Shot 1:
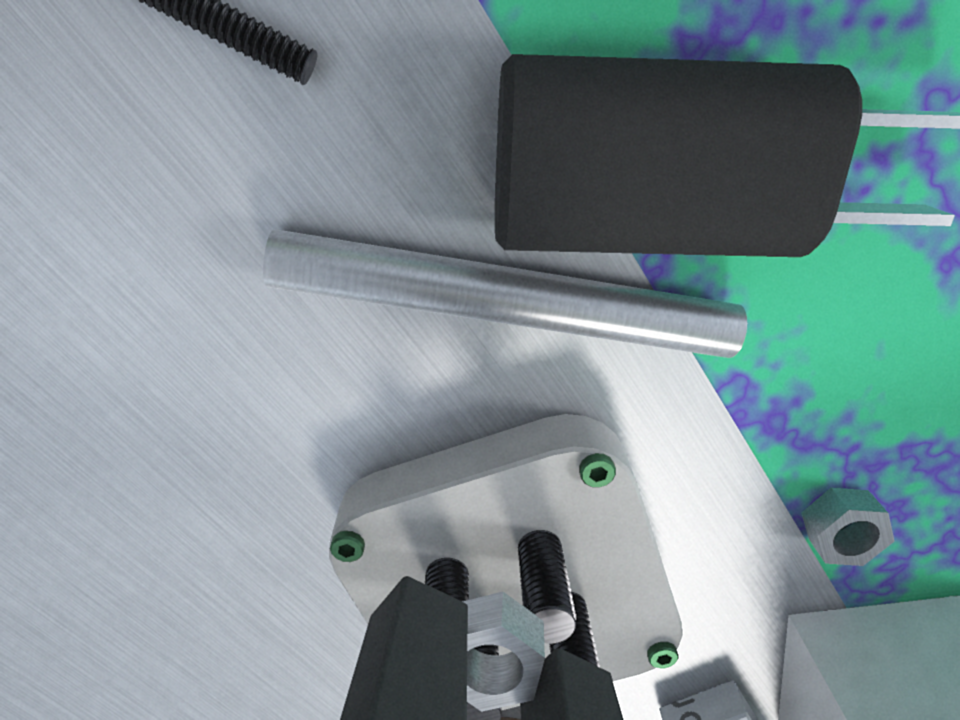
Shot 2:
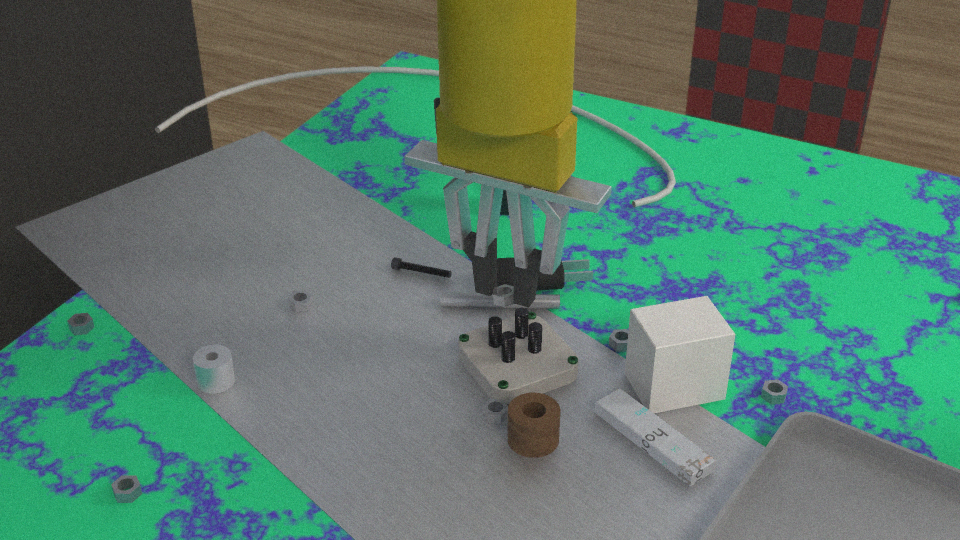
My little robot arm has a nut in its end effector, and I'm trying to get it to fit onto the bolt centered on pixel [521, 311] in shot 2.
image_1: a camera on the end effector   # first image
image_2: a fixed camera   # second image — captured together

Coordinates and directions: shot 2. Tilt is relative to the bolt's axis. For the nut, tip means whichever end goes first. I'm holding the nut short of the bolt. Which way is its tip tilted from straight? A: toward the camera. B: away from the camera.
A
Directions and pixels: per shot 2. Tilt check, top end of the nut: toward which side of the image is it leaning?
Left
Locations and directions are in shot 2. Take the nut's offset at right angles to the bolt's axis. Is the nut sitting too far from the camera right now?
Yes
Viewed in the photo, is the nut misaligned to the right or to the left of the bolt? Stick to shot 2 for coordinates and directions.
Left
